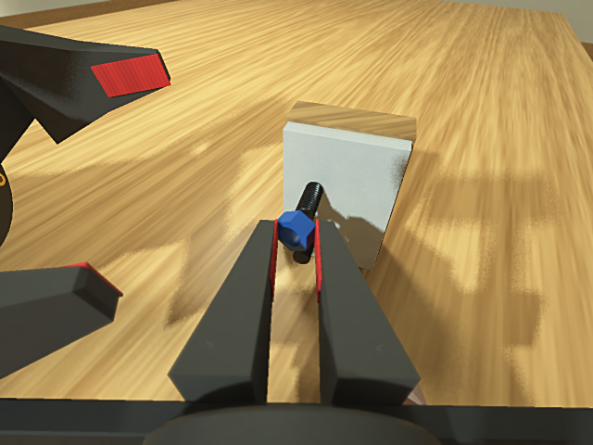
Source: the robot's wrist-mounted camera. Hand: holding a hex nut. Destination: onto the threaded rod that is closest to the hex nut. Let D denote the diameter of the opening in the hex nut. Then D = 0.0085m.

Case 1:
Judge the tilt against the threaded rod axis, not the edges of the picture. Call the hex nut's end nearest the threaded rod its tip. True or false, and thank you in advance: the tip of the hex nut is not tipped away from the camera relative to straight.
True
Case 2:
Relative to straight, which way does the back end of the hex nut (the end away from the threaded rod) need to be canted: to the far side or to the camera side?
Camera side
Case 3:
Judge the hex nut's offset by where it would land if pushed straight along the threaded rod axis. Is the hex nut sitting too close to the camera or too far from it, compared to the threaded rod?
Too close
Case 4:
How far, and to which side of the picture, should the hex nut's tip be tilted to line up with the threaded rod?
15° to the left
